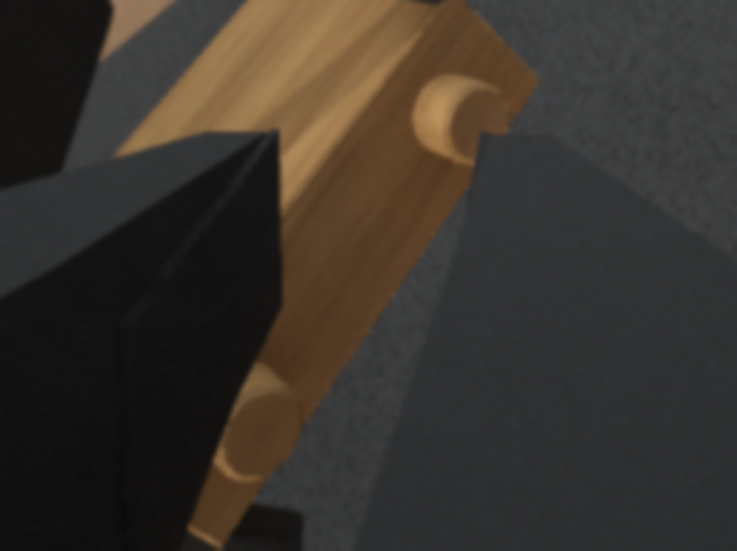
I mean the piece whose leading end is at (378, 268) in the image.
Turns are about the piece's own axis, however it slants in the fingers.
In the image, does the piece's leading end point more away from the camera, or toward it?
toward
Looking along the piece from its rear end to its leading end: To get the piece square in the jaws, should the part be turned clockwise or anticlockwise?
clockwise
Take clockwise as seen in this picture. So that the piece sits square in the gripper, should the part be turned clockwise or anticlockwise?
anticlockwise
